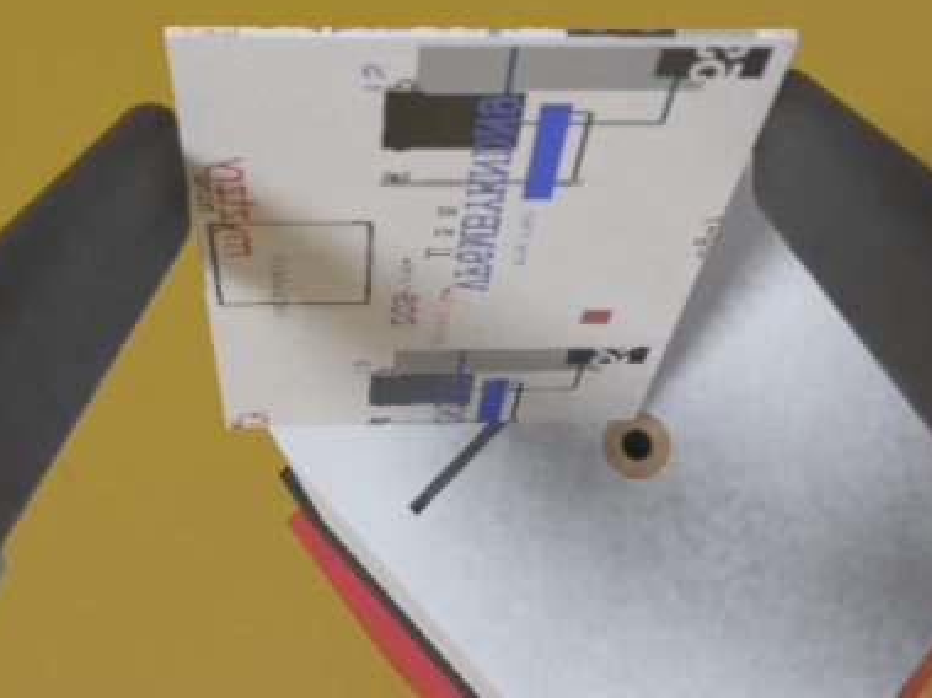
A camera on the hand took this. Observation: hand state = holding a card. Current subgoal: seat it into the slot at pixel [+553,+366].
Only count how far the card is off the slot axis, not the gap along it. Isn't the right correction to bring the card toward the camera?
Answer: No
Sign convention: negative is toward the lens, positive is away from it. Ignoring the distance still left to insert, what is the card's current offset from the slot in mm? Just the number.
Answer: -7.6
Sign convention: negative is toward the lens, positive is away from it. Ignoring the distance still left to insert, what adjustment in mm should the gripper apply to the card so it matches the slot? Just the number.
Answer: 7.6
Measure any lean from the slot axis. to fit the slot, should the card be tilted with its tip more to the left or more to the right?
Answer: right
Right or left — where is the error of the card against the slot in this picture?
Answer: Left
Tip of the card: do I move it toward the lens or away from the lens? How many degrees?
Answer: Away from the lens, 3°
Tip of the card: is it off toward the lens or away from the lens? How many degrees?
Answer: Toward the lens, 3°
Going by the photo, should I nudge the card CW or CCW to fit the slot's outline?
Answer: Nudge it 42° CCW.
